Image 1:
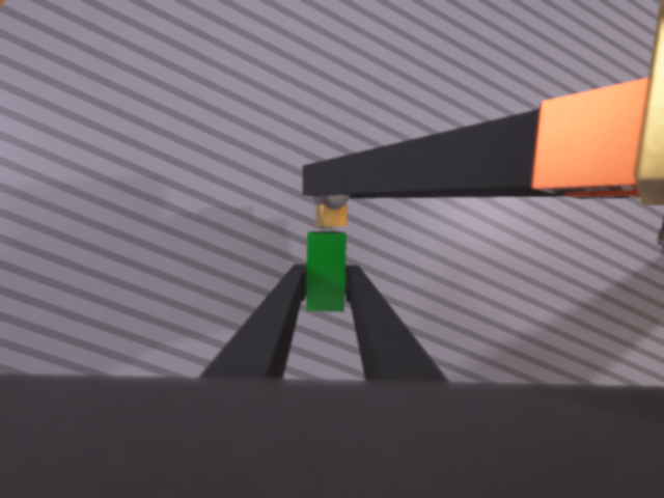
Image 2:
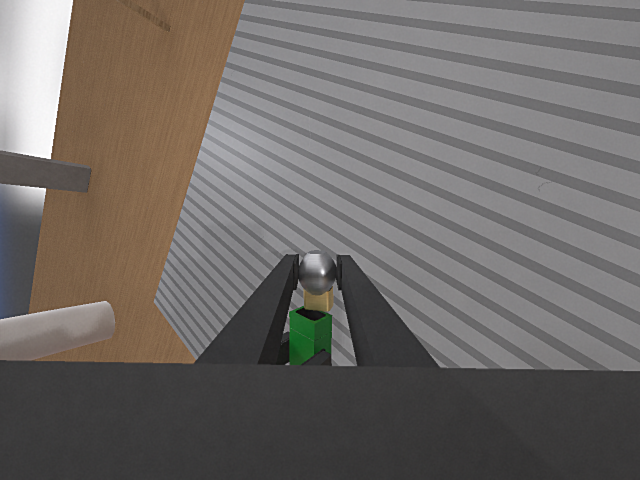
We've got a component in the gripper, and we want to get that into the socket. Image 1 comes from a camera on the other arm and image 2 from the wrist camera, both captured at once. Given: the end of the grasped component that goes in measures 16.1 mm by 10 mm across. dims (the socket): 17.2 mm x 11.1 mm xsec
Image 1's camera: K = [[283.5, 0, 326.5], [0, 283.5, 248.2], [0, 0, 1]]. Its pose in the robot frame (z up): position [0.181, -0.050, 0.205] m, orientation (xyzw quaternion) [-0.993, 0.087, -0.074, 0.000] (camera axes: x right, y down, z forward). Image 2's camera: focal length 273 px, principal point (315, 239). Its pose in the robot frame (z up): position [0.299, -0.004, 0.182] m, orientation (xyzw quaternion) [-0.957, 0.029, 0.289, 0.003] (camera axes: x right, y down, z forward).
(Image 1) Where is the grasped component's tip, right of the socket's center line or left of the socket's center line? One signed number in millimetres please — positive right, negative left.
2.5
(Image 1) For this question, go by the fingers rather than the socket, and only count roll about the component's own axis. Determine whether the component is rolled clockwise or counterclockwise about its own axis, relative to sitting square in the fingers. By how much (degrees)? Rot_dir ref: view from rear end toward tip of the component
clockwise, 18°
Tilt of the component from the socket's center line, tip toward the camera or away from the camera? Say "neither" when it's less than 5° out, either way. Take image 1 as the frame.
neither
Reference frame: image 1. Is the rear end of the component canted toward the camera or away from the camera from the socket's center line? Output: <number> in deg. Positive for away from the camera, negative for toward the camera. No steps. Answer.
-1
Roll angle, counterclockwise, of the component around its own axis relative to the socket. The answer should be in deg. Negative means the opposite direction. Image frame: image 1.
26
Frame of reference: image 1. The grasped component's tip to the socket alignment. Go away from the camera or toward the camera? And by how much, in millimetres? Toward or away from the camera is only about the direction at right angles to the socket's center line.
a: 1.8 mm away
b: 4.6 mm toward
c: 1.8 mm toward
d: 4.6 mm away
b
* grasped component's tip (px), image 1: (331, 226)
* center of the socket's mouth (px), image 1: (327, 232)
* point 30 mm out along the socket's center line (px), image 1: (328, 176)
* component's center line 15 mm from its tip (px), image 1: (331, 199)
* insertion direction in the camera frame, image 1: [-0.02, 0.99, 0.13]
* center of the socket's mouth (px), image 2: (310, 313)
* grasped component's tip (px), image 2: (318, 307)
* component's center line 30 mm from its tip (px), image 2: (316, 257)
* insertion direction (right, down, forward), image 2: [-0.01, 0.98, 0.20]
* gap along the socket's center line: 3.1 mm
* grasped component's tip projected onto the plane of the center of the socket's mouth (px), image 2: (318, 312)
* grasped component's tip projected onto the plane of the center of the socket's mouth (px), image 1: (331, 231)
